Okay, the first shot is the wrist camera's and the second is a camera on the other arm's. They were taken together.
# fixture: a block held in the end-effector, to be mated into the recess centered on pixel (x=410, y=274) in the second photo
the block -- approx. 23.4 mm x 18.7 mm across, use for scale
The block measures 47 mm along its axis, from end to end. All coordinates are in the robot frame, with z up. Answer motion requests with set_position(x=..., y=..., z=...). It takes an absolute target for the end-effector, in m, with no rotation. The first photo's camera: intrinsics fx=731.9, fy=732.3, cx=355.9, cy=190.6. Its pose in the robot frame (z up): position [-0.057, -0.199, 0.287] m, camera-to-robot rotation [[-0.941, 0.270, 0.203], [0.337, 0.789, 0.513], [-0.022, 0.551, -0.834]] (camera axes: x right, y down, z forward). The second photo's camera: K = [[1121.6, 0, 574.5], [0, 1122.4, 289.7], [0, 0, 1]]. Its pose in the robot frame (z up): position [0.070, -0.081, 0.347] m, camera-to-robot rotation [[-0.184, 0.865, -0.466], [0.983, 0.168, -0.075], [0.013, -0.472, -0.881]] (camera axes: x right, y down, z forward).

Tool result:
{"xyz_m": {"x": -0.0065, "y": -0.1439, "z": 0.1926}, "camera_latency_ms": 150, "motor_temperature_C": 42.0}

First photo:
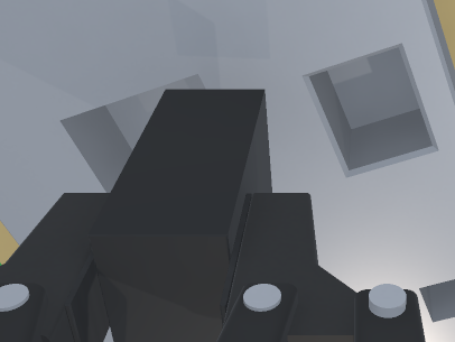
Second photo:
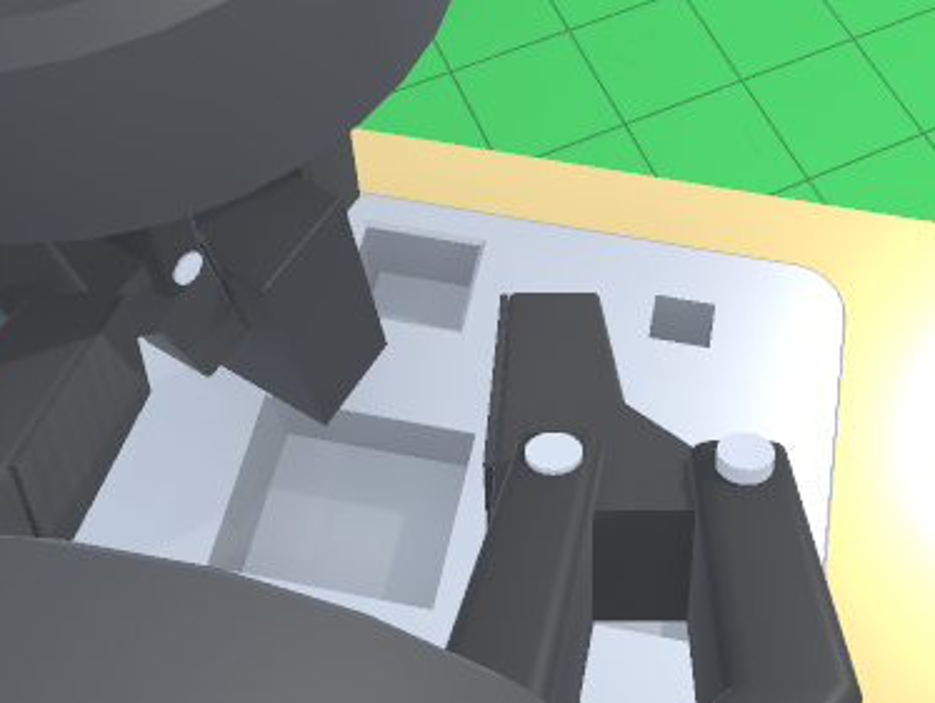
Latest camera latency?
150 ms
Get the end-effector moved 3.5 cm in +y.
set_position(x=-0.0065, y=-0.1089, z=0.1926)
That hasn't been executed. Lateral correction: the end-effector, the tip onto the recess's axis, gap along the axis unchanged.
set_position(x=-0.0340, y=-0.1331, z=0.1926)
